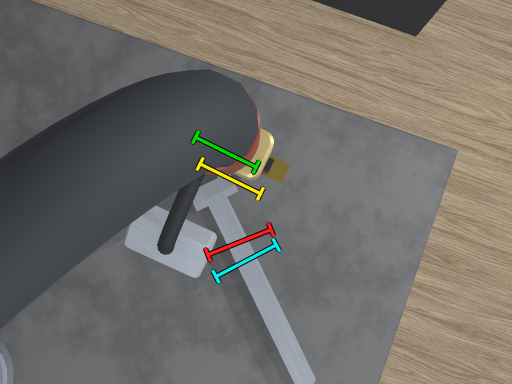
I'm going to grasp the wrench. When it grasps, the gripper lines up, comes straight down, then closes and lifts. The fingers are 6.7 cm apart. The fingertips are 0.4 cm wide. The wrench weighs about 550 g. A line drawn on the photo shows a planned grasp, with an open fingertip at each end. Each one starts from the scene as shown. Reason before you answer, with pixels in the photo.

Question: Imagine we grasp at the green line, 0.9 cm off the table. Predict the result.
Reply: Open fingertips: (195, 137) and (256, 167)
Way in: clear.
The fingers overlap it by 0.3 cm from their tips.
They only catch its edge, so the first finger pushes it aside.
Answer: A finger catches its edge, and pushes it aside.

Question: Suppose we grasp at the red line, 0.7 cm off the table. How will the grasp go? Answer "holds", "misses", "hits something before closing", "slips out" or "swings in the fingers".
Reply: Open fingertips: (207, 254) and (271, 229)
Way in: clear.
The fingers overlap it by 0.5 cm from their tips.
Width at the pads: 2.0 cm
Once gripped, the pads press on it head-on.
Weight: about 550 g
Center of mass: (246, 260), 2.0 cm horizontally from the middle of where it's gripped
The pads can hold that.
Answer: holds
